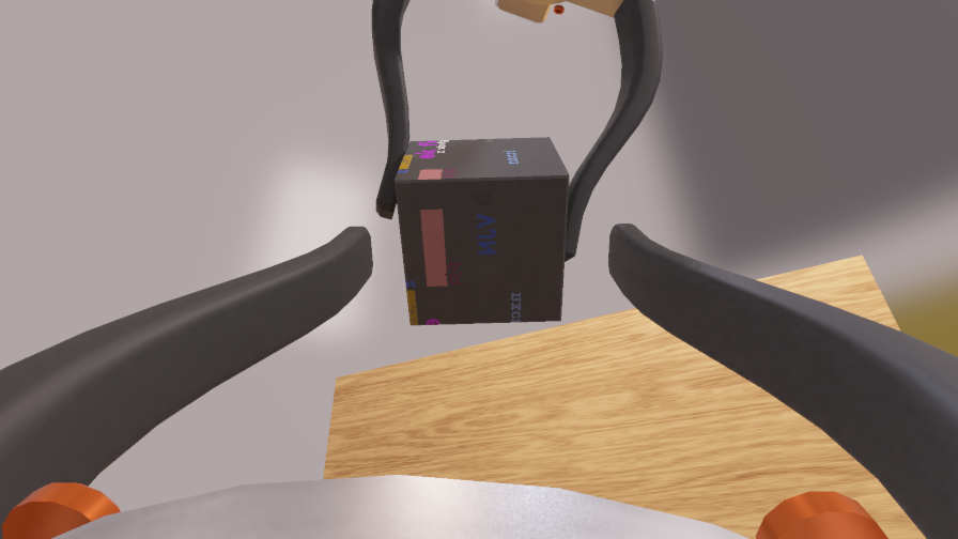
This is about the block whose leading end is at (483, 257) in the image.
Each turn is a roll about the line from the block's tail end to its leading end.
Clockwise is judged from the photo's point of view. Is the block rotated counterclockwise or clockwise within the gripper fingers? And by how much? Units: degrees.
counterclockwise, 18 deg
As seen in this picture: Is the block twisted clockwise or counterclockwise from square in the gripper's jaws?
counterclockwise
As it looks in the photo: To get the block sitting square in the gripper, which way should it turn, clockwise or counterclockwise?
clockwise
